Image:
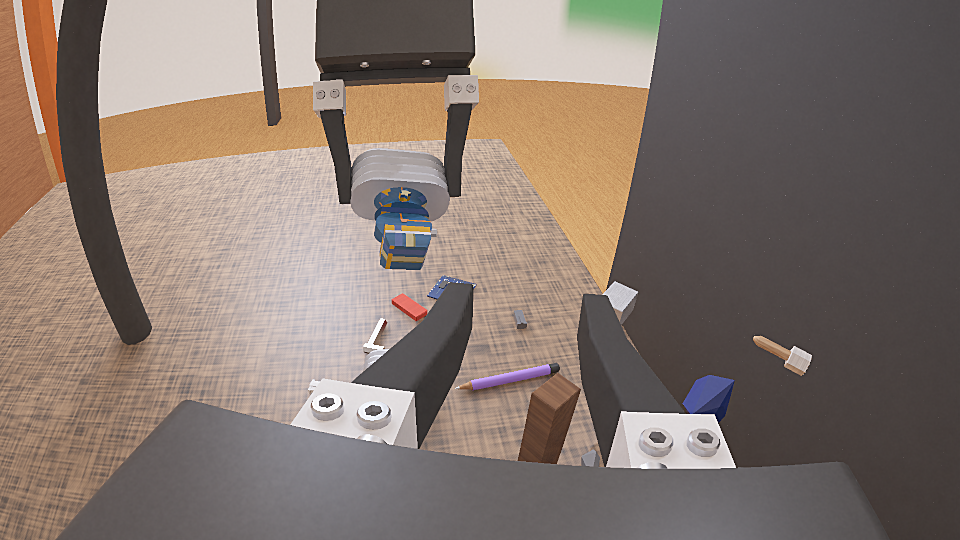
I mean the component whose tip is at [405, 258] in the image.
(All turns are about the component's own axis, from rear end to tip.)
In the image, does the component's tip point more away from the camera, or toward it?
toward
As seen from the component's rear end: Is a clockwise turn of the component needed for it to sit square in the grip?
yes
